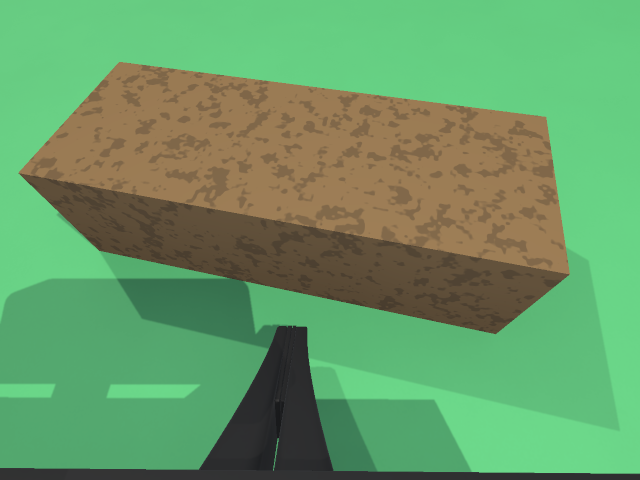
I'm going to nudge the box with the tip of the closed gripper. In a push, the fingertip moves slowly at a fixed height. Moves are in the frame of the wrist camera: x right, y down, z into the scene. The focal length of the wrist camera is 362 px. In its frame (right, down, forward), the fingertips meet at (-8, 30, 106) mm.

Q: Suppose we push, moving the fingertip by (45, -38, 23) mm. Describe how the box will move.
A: It slides, and turns counterclockwise by about 25° (seen from above).

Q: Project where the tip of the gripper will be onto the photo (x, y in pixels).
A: (423, 215)

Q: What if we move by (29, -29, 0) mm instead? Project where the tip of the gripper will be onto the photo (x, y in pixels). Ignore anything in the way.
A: (393, 242)

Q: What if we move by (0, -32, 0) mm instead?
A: (292, 231)
